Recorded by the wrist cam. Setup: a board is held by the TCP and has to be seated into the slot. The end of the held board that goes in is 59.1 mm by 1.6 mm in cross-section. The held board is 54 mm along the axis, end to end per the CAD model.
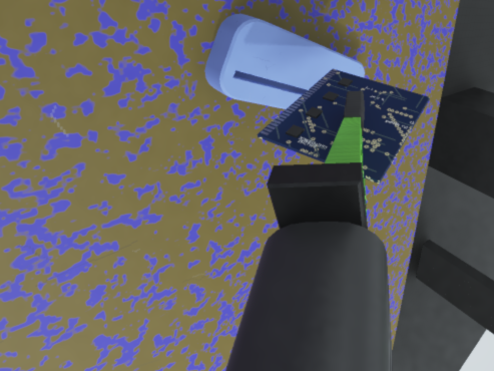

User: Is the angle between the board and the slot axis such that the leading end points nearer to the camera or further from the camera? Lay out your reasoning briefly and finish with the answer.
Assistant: If it were straight, the board would be seen about 43° from end-on
It's seen about 61° from end-on
Its tail end leans 61 - 43 = 18° further from the camera, so its leading end points nearer to the camera
=> Nearer

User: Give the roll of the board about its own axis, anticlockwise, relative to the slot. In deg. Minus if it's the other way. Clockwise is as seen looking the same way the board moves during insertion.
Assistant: 37

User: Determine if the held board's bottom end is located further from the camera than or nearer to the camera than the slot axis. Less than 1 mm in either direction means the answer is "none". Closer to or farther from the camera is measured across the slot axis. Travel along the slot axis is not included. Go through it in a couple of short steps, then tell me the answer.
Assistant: Leading end at (299, 98), slot at (288, 88)
Gap along the axis ≈ 17.3 mm
Pushed straight in, it lands at (277, 87)
Its miss has a component of 9.8 px nearer to the camera
Scale that way ≈ 1.6 px/mm
Offset = 9.8 / 1.6 = 6.1 mm
=> Nearer

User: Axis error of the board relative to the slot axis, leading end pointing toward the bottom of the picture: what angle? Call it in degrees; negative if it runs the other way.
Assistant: 7
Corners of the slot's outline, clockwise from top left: (235, 70), (330, 96), (328, 101), (233, 77)
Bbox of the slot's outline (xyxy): [233, 70, 330, 101]
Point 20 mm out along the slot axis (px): (313, 100)
